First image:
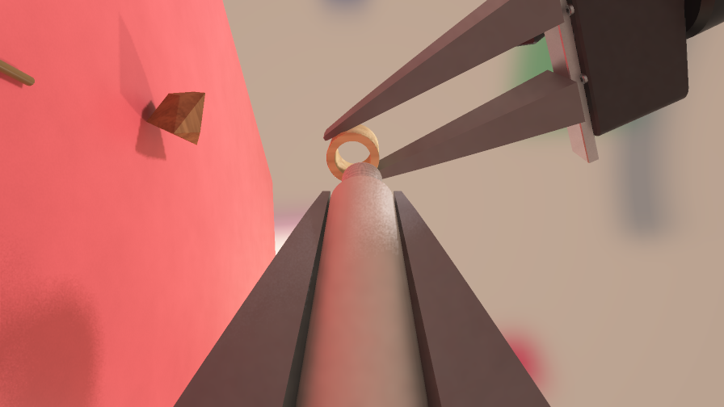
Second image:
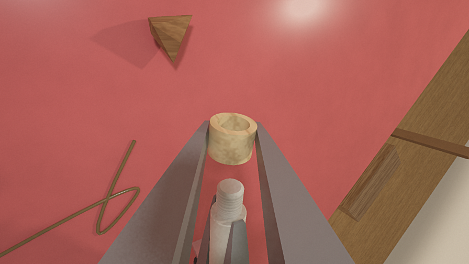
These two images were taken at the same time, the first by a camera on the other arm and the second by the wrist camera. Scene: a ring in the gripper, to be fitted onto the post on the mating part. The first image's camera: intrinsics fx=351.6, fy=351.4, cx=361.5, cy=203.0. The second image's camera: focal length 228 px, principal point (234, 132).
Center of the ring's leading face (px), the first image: (352, 159)
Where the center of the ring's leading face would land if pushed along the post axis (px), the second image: (227, 181)
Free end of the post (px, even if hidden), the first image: (362, 178)
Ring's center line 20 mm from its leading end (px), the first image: (354, 148)
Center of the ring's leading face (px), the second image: (229, 151)
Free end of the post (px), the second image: (230, 185)
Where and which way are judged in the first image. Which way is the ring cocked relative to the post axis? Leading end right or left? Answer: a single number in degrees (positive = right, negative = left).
-2
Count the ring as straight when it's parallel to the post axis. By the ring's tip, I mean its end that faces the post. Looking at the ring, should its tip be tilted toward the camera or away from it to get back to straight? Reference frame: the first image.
away
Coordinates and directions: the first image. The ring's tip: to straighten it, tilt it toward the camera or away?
Away, by 3°.
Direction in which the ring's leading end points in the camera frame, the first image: [-0.03, 0.44, -0.90]
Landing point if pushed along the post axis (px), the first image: (351, 179)
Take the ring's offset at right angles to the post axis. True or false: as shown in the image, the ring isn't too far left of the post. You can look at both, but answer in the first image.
False
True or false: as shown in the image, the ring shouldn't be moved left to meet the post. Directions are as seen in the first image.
True
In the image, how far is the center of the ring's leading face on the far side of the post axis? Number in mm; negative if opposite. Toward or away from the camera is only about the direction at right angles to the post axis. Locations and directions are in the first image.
0
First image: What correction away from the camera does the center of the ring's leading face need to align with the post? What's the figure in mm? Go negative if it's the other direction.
0
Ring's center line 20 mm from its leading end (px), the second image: (233, 124)
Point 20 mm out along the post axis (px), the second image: (232, 162)
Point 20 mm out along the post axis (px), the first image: (362, 162)
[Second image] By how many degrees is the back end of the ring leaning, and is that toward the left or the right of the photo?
4°, toward the right.
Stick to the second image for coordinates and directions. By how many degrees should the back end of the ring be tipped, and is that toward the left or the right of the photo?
4°, toward the left.
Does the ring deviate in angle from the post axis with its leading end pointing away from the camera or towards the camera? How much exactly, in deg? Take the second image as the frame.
0 degrees
